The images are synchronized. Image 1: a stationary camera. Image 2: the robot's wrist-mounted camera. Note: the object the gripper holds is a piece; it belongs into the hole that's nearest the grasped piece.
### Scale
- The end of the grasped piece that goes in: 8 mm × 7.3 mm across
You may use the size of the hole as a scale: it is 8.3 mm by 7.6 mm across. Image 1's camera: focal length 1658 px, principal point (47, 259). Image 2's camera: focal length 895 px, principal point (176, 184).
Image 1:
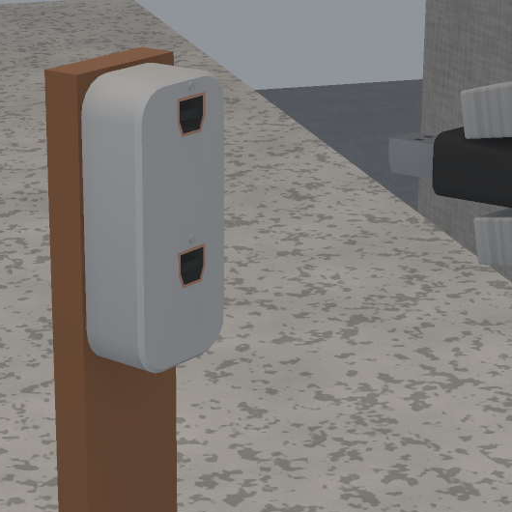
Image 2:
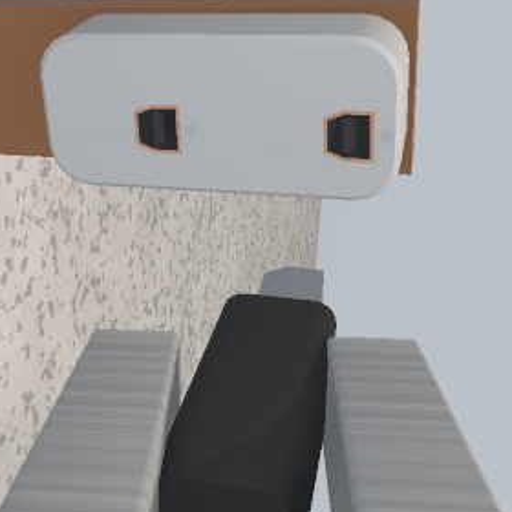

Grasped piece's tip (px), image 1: (399, 152)
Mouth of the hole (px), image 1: (191, 114)
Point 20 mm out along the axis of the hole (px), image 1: (263, 127)
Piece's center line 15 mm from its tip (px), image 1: (463, 162)
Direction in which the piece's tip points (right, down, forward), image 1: [-0.69, -0.17, 0.71]
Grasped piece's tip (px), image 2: (293, 294)
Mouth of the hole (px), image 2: (348, 136)
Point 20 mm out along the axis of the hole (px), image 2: (333, 181)
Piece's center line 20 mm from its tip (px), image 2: (267, 383)
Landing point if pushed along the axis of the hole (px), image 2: (344, 142)
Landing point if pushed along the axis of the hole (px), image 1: (194, 116)

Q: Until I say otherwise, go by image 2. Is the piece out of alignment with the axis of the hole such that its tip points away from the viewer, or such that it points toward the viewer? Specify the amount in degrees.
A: 3° away

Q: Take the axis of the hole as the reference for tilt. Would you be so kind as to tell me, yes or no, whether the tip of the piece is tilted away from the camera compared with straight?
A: Yes

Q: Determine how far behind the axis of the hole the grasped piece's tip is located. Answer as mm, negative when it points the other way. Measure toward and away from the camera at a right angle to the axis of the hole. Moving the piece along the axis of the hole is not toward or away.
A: 1

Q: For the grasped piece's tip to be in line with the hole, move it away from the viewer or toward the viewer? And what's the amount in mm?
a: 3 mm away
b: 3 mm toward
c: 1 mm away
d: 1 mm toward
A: d

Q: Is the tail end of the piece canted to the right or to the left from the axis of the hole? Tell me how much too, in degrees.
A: 1° right

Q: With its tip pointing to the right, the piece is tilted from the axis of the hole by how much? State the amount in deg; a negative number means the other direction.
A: -1
